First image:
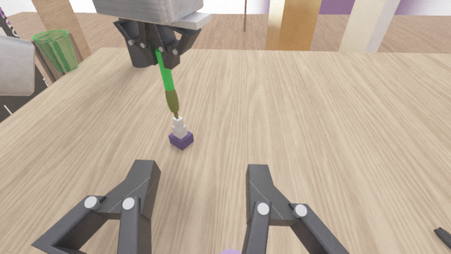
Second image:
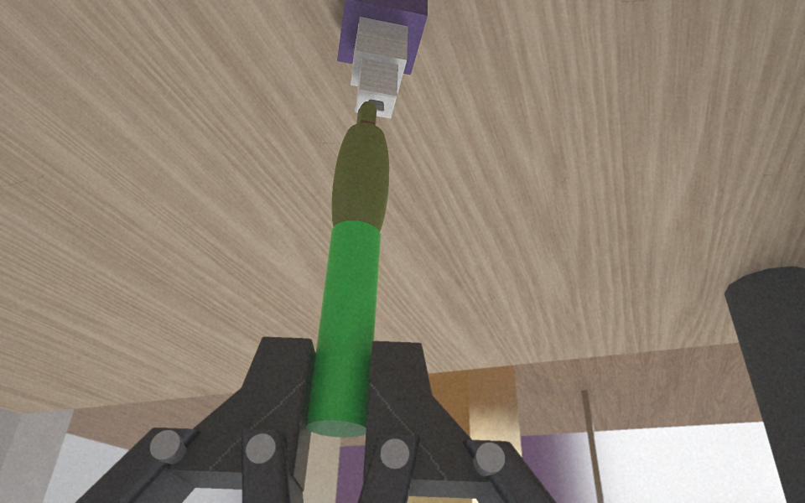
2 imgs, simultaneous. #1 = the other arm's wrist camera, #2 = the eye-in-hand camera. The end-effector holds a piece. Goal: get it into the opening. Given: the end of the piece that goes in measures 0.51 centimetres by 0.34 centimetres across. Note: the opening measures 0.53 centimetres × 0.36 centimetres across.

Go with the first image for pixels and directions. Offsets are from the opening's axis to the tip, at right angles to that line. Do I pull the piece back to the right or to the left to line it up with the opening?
right
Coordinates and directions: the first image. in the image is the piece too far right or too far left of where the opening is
too far left
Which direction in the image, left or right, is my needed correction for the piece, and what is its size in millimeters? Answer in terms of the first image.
Right, 1 mm
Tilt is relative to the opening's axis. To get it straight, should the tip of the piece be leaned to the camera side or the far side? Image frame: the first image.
Lean it 2° to the camera side.
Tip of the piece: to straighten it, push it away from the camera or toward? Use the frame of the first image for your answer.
Toward
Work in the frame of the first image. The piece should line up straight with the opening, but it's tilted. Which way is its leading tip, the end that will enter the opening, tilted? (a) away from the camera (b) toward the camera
a
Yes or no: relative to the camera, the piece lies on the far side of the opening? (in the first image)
No
